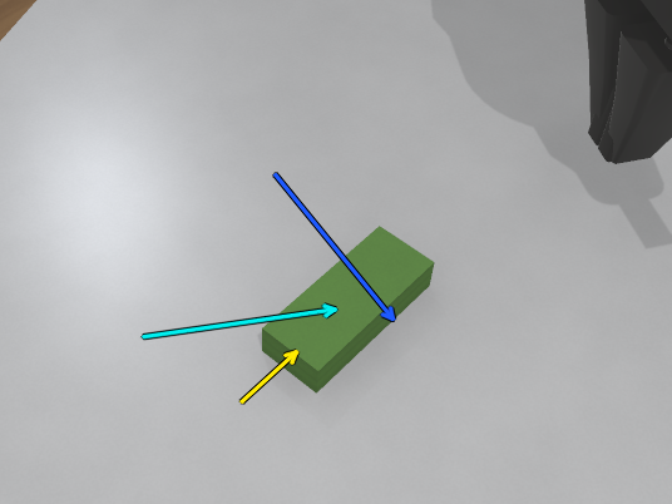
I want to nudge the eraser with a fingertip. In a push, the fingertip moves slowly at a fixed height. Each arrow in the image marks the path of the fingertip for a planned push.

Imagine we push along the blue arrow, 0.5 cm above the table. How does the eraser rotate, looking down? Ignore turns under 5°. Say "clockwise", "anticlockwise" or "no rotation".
clockwise
